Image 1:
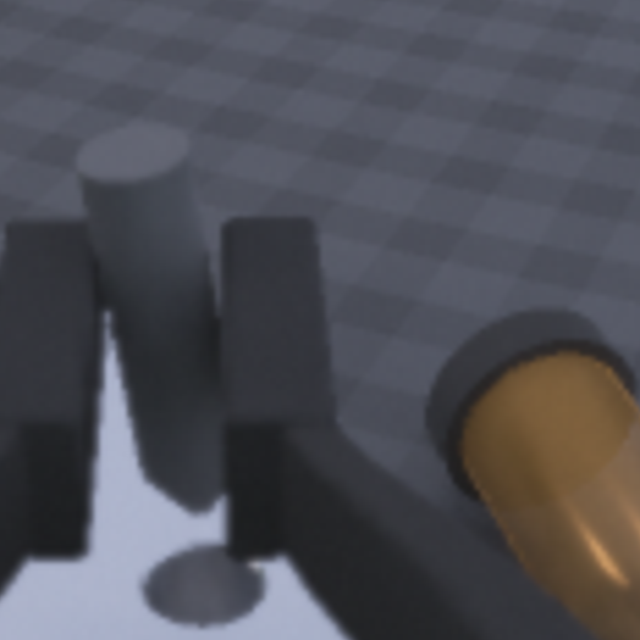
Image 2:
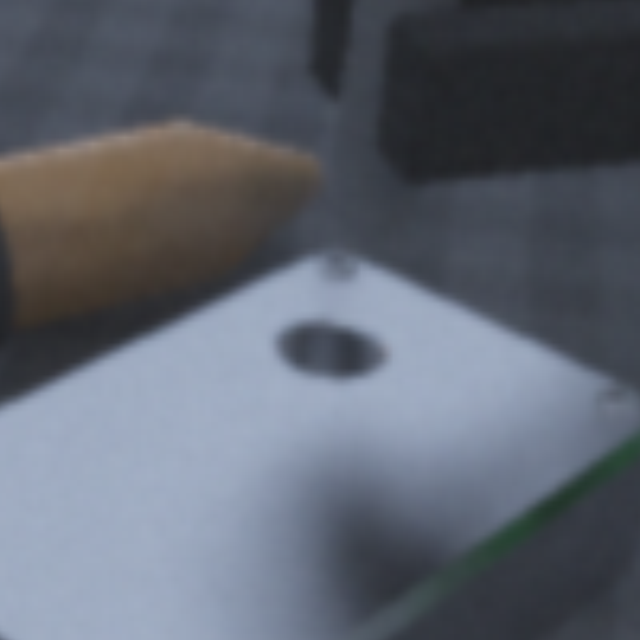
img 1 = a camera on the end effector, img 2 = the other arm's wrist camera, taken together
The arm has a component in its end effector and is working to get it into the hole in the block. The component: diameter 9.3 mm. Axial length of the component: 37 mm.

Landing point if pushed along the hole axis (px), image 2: (352, 346)

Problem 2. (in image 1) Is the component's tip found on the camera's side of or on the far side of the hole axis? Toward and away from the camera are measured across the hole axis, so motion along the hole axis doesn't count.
Camera's side
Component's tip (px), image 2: (362, 248)
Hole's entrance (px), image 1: (203, 583)
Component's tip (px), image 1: (200, 507)
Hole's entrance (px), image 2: (332, 348)
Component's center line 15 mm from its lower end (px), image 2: (384, 122)
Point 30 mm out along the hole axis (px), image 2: (358, 82)
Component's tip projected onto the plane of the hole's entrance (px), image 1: (202, 599)

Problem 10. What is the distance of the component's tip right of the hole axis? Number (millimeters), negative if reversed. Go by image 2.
2

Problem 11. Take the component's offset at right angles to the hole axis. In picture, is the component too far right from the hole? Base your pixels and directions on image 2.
Yes

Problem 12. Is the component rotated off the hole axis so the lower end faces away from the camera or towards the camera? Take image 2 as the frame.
Away

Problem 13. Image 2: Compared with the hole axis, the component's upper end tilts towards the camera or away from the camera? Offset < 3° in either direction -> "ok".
Towards

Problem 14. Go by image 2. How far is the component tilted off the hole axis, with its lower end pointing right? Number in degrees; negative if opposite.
-3
